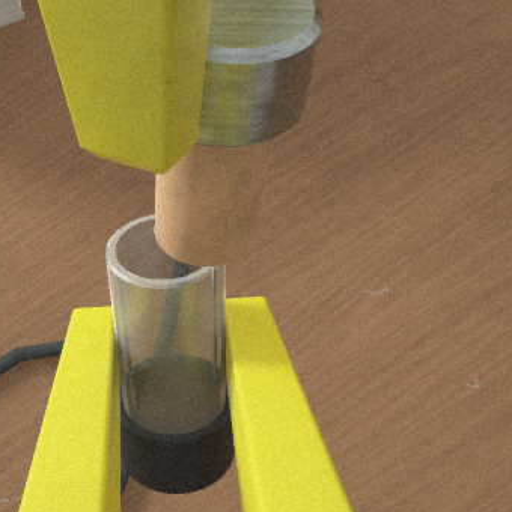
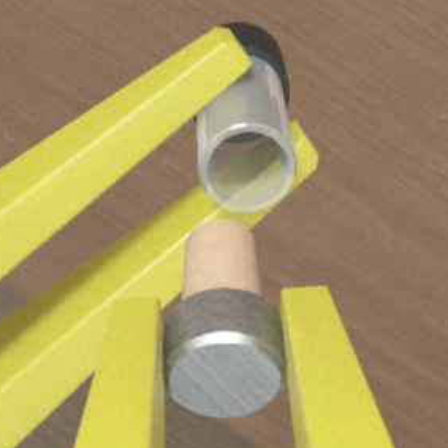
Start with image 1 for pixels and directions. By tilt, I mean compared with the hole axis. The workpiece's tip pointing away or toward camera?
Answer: away

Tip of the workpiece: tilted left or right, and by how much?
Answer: Left by 6°

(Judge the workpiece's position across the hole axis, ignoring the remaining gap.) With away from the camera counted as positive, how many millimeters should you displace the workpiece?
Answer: 9.3 mm

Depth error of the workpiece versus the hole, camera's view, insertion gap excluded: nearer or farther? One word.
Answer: nearer

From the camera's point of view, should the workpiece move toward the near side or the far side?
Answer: Toward the far side.

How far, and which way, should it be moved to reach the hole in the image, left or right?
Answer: 5.0 mm left

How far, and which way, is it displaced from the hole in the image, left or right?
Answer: 5.0 mm right
